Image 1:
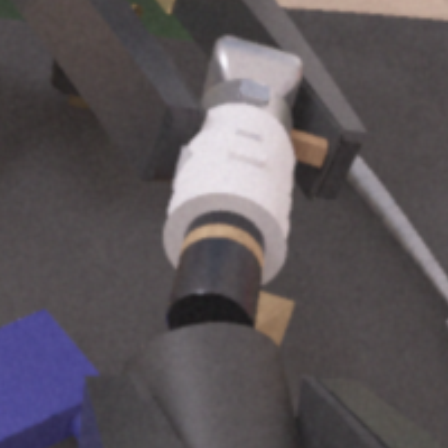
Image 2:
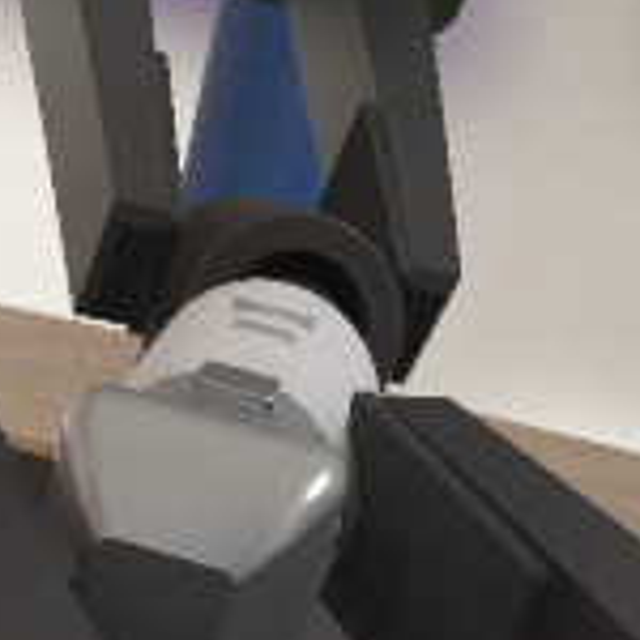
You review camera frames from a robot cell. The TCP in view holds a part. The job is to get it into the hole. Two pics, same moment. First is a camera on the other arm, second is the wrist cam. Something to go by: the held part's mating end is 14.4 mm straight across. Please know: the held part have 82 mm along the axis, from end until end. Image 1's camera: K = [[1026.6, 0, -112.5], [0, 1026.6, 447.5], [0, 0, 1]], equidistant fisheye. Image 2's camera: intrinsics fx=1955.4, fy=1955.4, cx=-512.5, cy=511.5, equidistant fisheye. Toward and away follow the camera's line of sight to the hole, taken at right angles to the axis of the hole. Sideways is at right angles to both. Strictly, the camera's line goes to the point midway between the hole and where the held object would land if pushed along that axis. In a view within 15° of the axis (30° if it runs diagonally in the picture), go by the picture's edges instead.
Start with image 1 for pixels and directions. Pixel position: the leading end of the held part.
[209, 325]
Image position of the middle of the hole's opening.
[201, 369]
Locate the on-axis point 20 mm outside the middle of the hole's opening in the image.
[180, 264]
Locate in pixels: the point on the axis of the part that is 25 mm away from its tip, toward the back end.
[226, 230]
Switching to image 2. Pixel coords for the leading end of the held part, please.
[284, 348]
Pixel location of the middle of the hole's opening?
[293, 329]
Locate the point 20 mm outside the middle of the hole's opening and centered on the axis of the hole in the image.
[350, 358]
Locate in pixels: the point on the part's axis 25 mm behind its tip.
[256, 409]
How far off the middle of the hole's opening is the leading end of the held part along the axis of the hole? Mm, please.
9 mm
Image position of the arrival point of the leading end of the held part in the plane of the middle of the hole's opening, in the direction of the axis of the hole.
[261, 335]
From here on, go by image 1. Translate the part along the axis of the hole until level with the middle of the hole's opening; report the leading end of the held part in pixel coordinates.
[219, 374]
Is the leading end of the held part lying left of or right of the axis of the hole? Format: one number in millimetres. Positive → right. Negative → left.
+3
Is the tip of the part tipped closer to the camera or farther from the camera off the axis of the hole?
Closer
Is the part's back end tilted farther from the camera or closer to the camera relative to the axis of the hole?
Farther
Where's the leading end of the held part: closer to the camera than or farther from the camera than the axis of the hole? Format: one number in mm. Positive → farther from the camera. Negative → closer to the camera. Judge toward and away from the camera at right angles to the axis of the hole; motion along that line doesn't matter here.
+2
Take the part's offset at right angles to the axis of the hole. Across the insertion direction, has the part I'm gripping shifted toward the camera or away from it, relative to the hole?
It has shifted away from the camera.
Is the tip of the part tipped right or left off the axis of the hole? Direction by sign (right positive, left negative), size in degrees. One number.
-15.1
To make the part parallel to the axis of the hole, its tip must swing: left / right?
Right
